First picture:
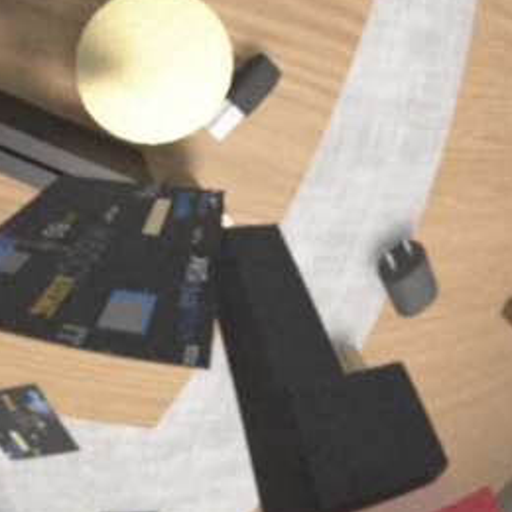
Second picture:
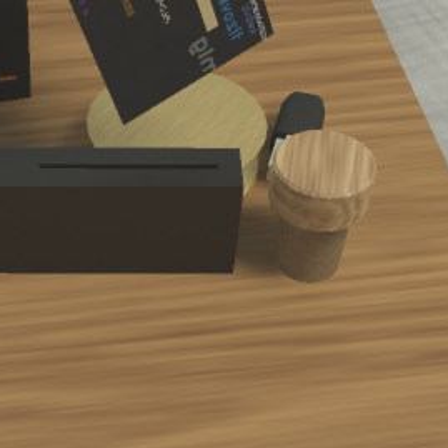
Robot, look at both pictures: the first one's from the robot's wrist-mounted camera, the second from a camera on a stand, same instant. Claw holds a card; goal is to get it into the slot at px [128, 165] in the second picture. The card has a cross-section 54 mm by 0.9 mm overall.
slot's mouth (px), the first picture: [61, 174]
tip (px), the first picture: [141, 183]
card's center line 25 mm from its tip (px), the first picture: [124, 211]
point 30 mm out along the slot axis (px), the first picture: [59, 215]
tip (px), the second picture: [198, 79]
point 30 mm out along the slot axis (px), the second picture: [131, 86]
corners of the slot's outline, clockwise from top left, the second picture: [39, 162], [217, 163], [217, 168], [39, 167]
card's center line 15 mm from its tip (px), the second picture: [184, 40]
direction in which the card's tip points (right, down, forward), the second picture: [0.34, 0.58, 0.74]
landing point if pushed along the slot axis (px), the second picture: [194, 131]
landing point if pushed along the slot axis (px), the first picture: [133, 158]
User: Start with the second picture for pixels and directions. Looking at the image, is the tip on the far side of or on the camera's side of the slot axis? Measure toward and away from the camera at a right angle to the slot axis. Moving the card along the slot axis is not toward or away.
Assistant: far side
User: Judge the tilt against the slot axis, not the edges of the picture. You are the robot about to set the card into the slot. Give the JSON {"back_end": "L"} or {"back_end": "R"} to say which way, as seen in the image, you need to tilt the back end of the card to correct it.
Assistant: {"back_end": "R"}
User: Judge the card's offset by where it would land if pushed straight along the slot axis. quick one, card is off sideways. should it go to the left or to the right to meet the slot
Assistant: to the left
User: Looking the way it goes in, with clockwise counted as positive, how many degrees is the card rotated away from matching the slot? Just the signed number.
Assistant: -25
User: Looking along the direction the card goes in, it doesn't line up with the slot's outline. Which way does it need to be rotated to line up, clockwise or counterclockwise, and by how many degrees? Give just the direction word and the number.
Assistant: clockwise 25
